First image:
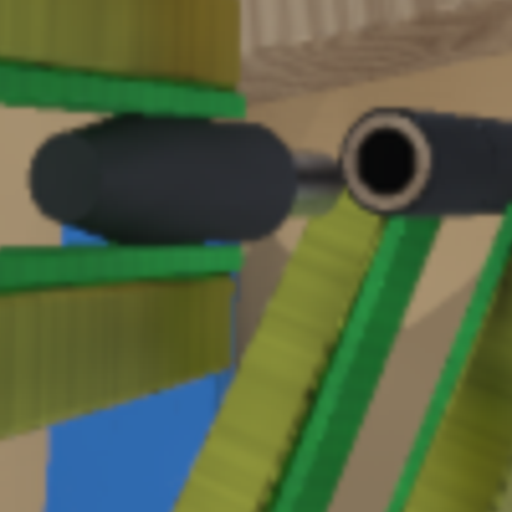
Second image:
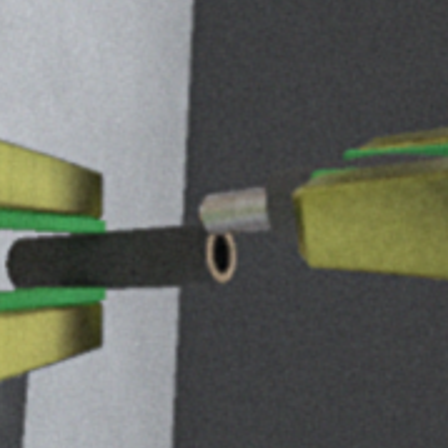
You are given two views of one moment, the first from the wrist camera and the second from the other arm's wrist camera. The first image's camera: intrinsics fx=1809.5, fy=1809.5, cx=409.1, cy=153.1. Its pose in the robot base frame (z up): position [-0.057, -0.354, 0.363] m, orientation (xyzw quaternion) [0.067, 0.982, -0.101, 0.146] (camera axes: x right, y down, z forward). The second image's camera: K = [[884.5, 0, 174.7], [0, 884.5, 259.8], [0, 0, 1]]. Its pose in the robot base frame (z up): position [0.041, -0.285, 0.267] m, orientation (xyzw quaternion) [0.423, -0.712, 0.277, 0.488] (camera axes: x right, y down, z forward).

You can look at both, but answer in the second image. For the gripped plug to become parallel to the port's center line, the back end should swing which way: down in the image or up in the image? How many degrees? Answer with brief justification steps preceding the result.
Tip at (207, 216)
10 mm back along its center line: (274, 207)
If it were straight, that would be at (275, 210)
The difference has a component of 3.6 px up in the image
At about 7.84 px/mm, that's 3.6 / 7.84 = 0.5 mm
Its back end leans asin(0.5 / 10) = 3° that way, so its tip points down in the image
=> 3° down
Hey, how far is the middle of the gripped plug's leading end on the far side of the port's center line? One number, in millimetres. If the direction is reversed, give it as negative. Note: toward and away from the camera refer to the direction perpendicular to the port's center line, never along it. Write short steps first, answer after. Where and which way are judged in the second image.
The second image: tip at (207, 216), port at (221, 254)
The first image: tip at (318, 183), port at (386, 161)
Let g be the gap along the axis, d the offset away from the second image's camera, and s the offset downward in the second image
s ≈ -5.2 mm
In the second image it looks -1.6 mm out along the axis: 0.87 g + 0.49 d + 0.01 s = -1.6
In the first image it looks 2.1 mm across the axis (down is positive): -0.97 d + 0.23 s = 2.1
Solving: g = 0.1 mm, d = -3.4 mm
=> -3.4
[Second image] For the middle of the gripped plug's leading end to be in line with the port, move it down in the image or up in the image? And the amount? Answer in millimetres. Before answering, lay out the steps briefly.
Tip at (207, 216), port at (221, 254)
Gap along the axis ≈ 0.2 mm
Pushed straight in, it lands at (206, 216)
Its miss has a component of 38.6 px up in the image
Scale that way ≈ 7.38 px/mm
Offset = 38.6 / 7.38 = 5.2 mm
=> 5.2 mm down
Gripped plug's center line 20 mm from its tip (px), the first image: (177, 180)
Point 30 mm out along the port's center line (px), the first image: (187, 151)
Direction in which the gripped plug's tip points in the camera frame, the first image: [0.46, 0.03, 0.89]
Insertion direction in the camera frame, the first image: [0.42, 0.03, 0.91]
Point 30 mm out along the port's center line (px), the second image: (441, 241)
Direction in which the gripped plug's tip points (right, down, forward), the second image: [-0.83, 0.09, 0.55]
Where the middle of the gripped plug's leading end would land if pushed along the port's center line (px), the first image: (319, 184)
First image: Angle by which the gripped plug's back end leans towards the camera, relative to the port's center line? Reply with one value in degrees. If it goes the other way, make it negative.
-3
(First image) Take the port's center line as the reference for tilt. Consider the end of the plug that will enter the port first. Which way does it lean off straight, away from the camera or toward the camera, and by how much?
Toward the camera, 3°
